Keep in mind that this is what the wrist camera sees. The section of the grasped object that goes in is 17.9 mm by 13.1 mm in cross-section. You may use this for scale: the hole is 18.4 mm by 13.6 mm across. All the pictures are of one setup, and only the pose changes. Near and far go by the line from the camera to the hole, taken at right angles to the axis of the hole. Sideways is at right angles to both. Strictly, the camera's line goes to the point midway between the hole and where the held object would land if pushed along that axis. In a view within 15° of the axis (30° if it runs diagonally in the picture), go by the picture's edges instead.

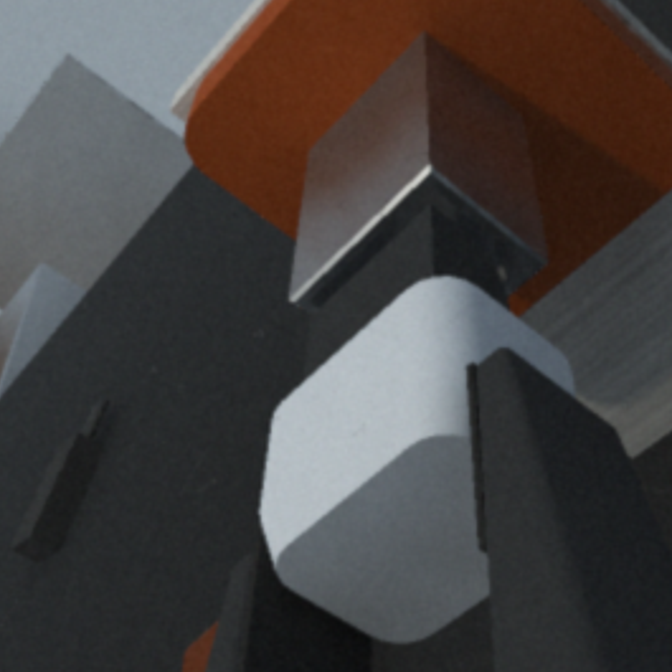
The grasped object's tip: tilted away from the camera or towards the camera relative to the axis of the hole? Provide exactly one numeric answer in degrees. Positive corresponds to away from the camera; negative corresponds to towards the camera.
0

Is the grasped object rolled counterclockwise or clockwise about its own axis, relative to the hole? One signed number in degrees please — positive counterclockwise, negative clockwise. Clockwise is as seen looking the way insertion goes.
0

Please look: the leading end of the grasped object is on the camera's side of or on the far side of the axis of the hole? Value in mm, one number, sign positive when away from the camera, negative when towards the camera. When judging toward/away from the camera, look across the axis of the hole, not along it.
0.0
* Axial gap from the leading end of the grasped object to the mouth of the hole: 2.4 mm

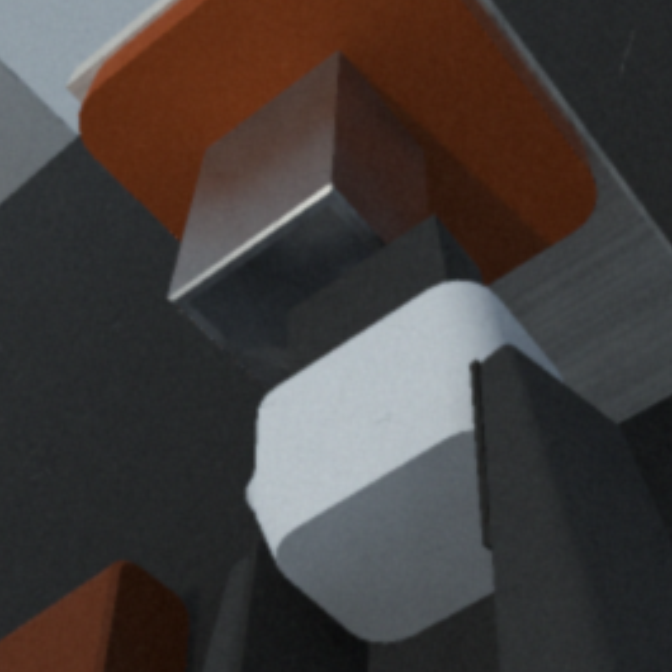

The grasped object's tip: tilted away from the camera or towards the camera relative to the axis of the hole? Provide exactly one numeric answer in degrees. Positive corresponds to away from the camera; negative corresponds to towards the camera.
2

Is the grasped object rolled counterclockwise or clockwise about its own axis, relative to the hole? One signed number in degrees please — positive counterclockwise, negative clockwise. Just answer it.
-1
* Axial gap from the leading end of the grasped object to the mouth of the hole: 0.9 mm

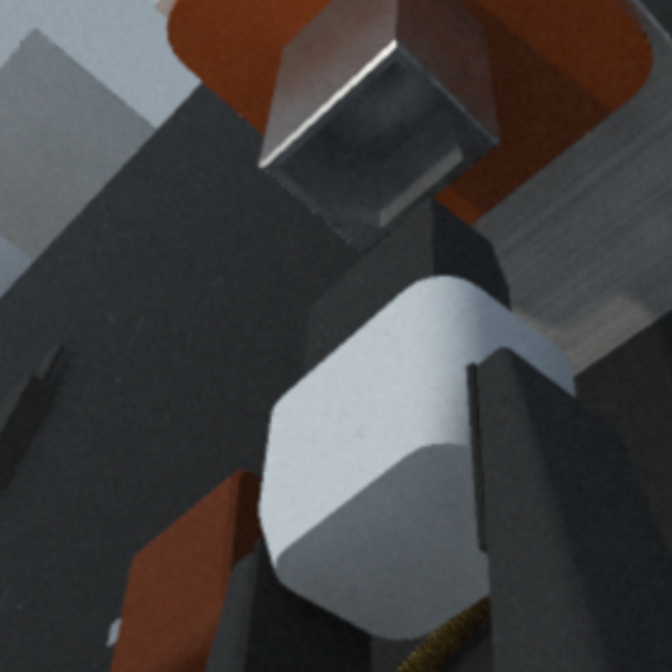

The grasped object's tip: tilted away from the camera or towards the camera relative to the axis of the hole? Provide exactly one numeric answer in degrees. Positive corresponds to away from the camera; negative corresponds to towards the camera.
-3

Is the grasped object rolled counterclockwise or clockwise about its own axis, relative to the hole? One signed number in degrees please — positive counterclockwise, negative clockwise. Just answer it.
4

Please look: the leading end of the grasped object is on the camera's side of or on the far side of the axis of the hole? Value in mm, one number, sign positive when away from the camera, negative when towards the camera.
4.2
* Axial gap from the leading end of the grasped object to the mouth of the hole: 19.6 mm

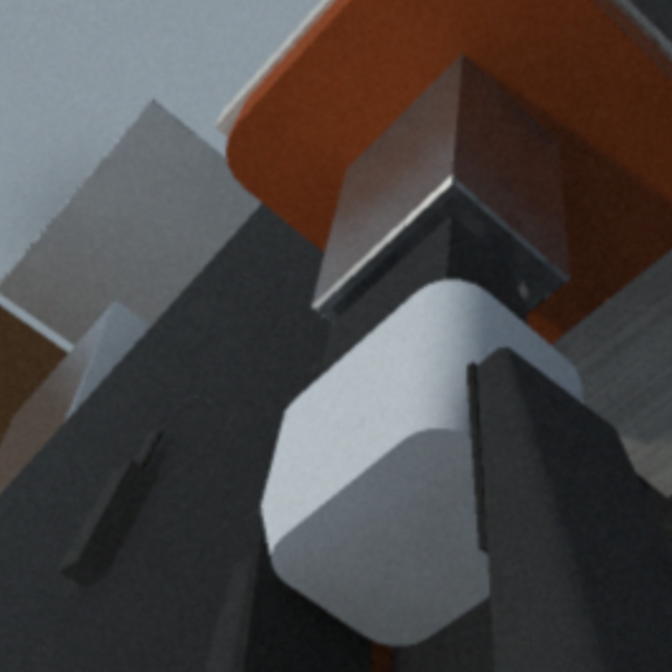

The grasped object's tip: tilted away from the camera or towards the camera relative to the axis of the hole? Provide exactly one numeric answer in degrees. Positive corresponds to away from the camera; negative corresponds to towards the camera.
0

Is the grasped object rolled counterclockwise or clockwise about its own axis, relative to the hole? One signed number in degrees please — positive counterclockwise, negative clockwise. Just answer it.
0

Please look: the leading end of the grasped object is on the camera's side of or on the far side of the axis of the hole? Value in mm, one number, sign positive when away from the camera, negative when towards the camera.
0.0
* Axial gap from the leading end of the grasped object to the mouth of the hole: 2.7 mm

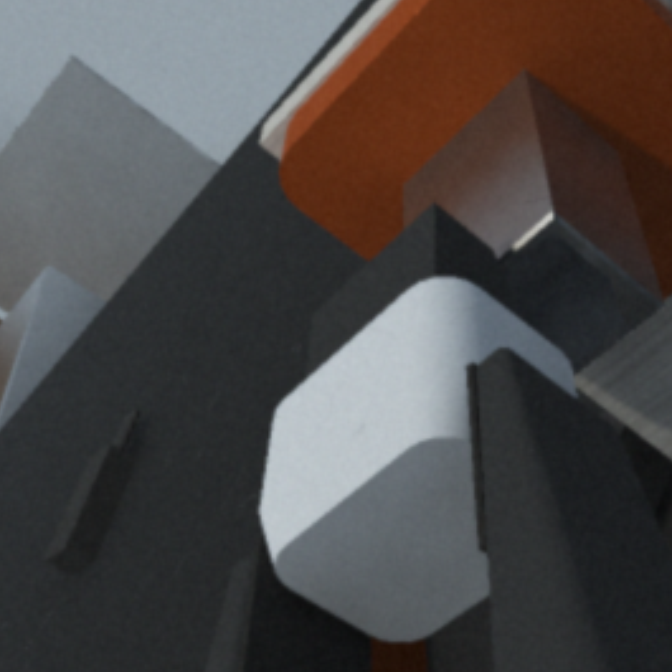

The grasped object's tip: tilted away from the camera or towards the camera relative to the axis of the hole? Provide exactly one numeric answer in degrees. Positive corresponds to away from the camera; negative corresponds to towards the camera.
-1

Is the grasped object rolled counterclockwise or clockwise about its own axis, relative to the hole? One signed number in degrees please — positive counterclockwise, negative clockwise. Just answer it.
0

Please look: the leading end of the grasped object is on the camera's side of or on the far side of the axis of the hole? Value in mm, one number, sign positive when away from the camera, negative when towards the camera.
-5.3
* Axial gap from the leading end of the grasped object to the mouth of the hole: 0.3 mm

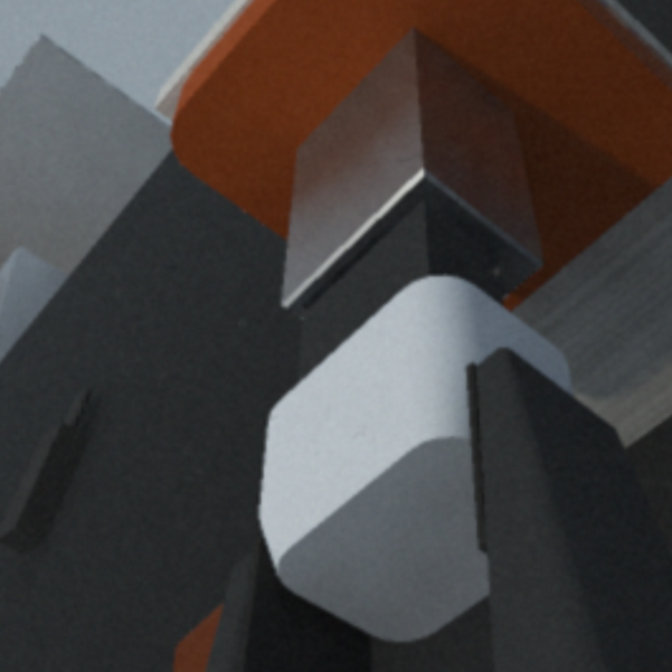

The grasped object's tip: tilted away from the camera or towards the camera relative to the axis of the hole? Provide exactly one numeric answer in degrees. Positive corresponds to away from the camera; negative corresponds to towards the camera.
0

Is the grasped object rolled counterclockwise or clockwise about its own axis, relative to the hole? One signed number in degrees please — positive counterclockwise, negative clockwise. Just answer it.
0

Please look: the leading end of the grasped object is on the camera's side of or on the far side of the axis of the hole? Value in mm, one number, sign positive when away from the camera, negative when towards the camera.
-0.1
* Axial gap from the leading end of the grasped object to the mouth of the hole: 1.2 mm

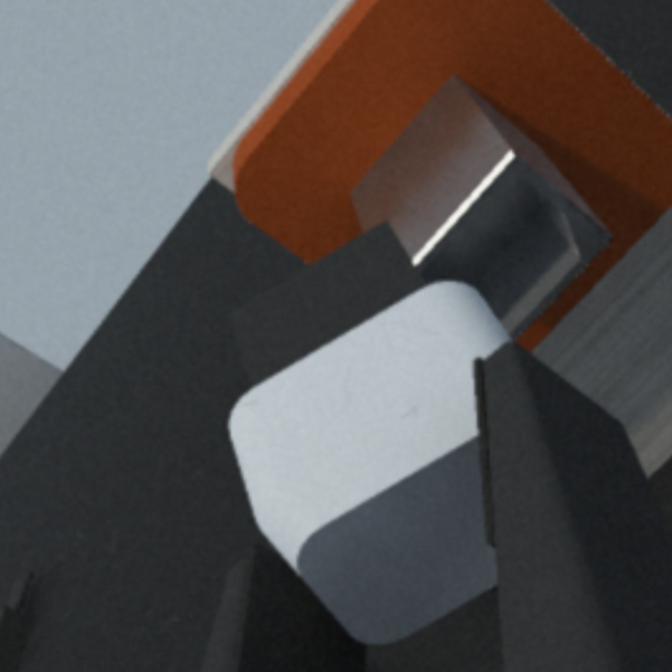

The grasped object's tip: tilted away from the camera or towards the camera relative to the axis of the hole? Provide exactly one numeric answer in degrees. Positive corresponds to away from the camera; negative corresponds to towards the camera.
-9

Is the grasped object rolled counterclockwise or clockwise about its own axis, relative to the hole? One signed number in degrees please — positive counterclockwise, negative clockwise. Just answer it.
-21

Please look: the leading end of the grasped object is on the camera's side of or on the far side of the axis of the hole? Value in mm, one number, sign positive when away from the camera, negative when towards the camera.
-9.0
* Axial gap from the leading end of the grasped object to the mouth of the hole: 12.9 mm

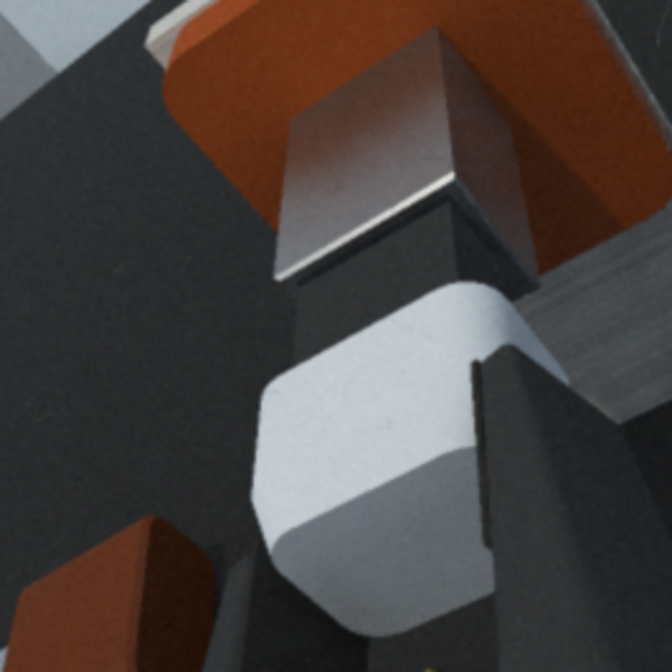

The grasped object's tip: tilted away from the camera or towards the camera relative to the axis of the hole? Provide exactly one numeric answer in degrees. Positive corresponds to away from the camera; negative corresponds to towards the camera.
0

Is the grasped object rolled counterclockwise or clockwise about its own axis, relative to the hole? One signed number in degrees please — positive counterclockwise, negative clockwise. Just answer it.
0

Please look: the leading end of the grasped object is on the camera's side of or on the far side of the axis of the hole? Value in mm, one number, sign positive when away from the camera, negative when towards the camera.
-0.1
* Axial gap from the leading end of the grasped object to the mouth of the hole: 0.8 mm
